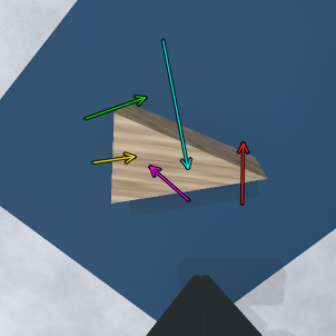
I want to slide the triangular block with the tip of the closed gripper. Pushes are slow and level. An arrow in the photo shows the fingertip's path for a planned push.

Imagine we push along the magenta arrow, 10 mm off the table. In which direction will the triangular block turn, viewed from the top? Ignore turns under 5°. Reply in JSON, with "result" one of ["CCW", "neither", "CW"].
{"result": "CW"}
